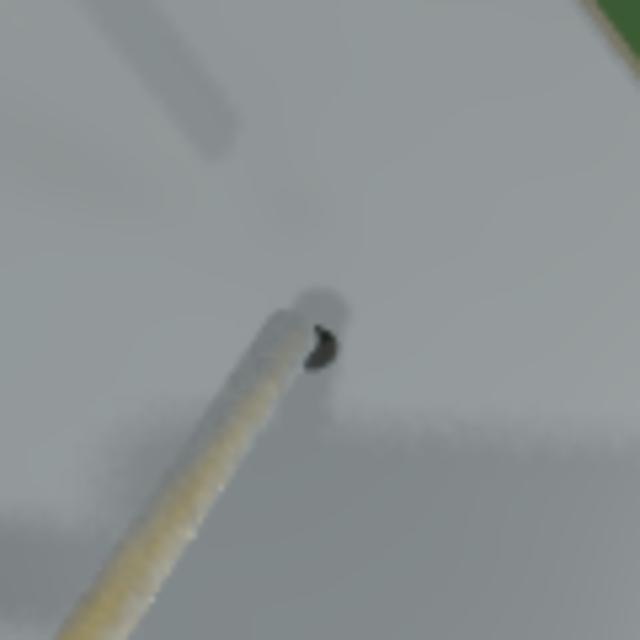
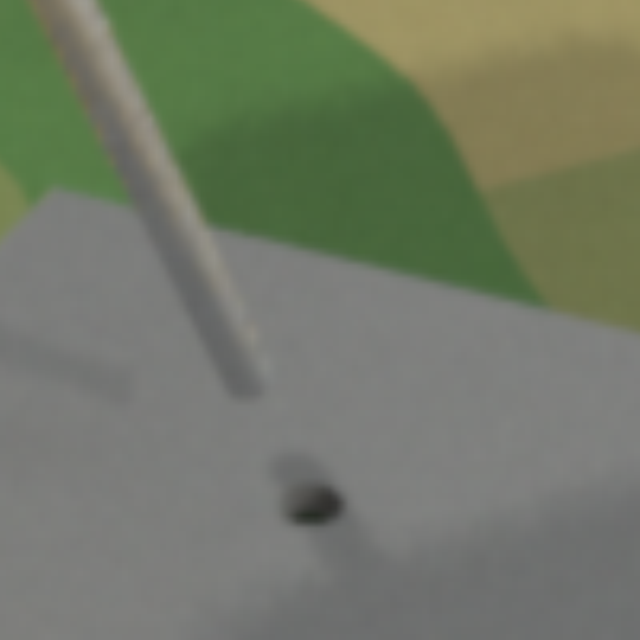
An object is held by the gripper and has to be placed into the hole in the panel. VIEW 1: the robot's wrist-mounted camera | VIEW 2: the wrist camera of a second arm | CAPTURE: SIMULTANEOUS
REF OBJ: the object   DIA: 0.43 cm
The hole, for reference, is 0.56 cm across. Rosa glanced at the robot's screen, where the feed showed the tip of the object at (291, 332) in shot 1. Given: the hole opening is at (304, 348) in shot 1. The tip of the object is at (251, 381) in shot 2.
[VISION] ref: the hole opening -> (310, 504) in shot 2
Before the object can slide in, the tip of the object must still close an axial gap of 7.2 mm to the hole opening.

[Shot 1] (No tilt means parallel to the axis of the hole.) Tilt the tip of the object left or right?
Left
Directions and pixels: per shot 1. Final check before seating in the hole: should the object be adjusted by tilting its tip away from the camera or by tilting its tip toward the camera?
It should be adjusted by tilting its tip 3° toward the camera.
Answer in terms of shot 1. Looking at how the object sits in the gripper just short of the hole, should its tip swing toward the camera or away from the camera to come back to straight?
Its tip should swing 3° toward the camera.
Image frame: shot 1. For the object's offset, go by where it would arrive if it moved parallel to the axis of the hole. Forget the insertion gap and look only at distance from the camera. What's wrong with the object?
Too close to the camera.
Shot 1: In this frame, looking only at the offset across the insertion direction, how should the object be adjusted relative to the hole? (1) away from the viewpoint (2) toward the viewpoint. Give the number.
1
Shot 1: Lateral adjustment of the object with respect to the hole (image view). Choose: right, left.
Right
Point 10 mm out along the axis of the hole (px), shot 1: (298, 434)
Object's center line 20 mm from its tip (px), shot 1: (182, 497)
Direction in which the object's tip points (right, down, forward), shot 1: [0.50, -0.68, 0.54]
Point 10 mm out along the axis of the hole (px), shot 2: (311, 406)
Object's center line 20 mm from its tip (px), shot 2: (163, 203)
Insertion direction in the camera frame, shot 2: [0.06, 0.76, 0.64]
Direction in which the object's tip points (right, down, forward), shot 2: [0.39, 0.64, 0.66]
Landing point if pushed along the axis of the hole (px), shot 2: (252, 450)
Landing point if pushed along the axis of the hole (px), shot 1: (295, 270)
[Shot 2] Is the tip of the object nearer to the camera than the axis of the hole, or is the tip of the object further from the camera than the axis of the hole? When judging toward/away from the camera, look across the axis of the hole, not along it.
Further
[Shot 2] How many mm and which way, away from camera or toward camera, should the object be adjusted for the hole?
7 mm toward the camera.
